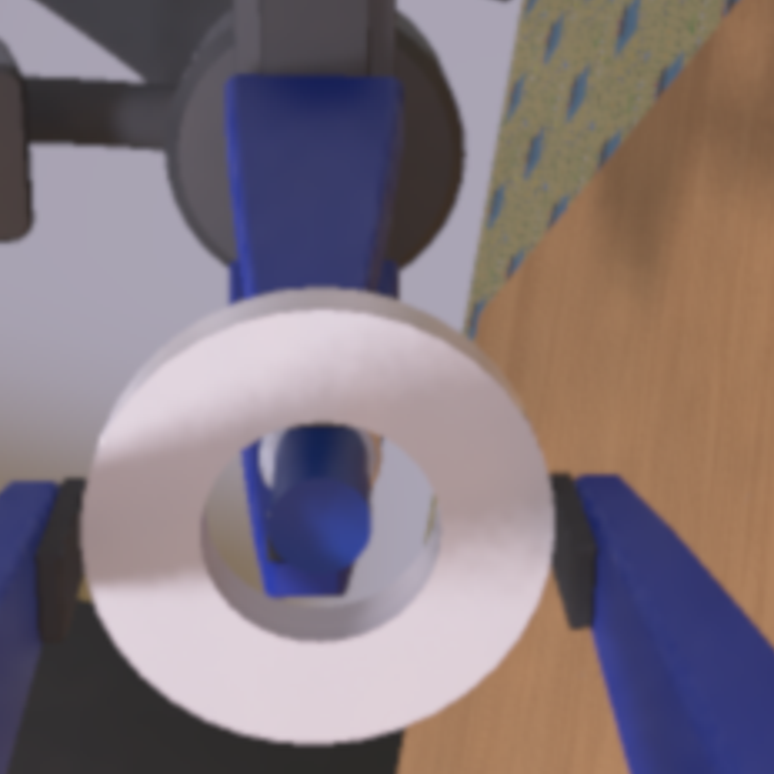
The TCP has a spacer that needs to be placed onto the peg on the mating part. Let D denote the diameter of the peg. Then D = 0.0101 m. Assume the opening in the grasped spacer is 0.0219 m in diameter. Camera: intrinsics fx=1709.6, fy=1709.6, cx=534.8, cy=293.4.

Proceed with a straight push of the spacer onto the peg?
Yes. It's lined up and straight, so slide it straight on.
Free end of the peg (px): (320, 526)
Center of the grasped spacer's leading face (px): (321, 503)
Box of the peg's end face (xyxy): [268, 478, 372, 573]
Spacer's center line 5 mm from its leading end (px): (321, 524)
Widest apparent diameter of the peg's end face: 104 px
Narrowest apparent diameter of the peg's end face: 94 px
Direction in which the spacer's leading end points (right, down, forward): [-0.12, -0.28, 0.95]
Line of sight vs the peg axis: 24°
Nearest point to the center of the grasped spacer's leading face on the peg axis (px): (320, 539)
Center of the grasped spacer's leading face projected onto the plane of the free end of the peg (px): (321, 490)
